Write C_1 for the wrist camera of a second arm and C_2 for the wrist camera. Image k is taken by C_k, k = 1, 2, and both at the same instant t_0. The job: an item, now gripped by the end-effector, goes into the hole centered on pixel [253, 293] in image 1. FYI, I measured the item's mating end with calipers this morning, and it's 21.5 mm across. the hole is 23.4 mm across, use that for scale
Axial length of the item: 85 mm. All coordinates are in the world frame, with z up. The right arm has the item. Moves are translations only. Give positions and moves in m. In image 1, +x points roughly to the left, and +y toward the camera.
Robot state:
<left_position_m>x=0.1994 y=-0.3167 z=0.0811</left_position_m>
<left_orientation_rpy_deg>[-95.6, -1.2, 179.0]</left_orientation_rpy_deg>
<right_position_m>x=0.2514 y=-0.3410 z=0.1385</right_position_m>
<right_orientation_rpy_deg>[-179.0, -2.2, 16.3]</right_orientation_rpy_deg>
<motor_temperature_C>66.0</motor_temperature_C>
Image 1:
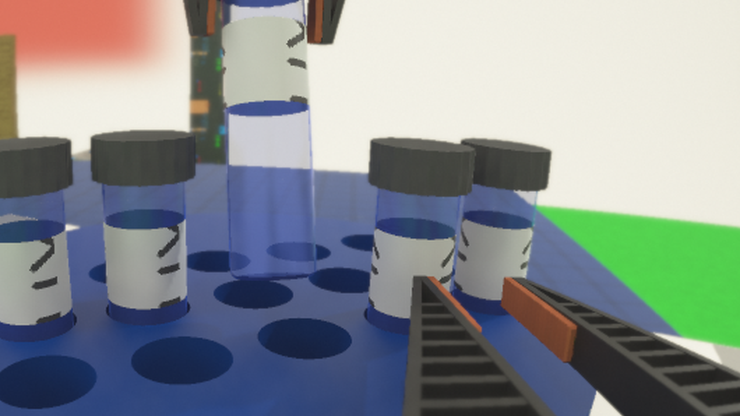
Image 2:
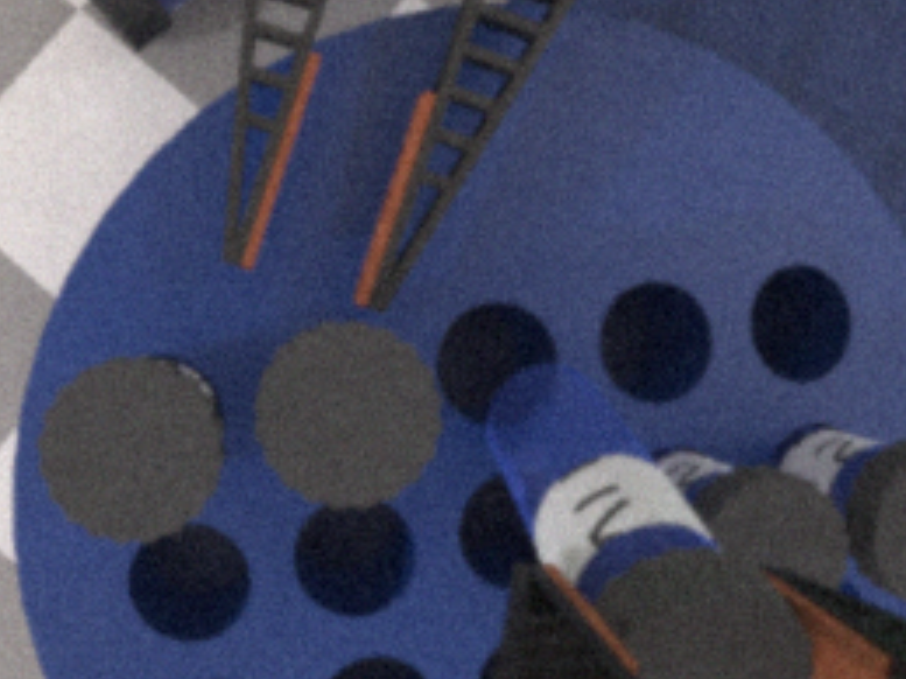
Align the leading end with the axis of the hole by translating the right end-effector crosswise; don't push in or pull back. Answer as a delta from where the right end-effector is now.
x=0.0057 y=-0.0217 z=0.0000

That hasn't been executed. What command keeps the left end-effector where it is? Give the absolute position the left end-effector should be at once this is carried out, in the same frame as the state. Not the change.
x=0.1994 y=-0.3167 z=0.0811
